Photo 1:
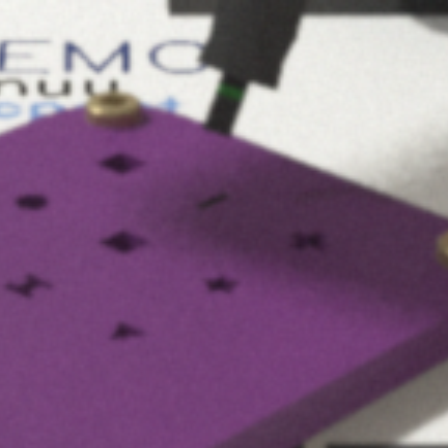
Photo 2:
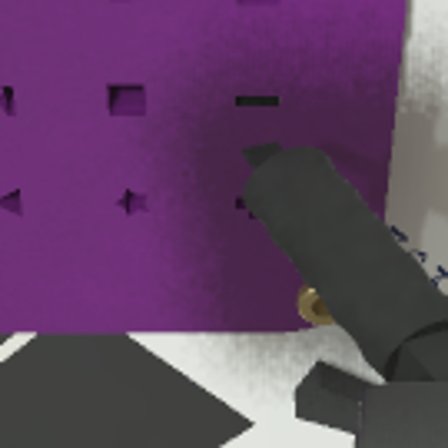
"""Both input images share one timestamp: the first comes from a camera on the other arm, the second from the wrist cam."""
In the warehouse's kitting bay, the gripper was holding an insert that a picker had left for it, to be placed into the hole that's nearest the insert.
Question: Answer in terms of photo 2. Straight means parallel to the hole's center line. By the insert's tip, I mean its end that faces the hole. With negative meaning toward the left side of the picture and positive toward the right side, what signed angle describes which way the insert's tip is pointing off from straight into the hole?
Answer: -27°
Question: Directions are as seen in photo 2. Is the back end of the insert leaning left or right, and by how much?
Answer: Right, 27°
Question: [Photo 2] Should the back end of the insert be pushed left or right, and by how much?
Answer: Left, 27°
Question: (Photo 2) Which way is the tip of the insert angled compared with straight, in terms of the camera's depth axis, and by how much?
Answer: Toward the camera, 3°
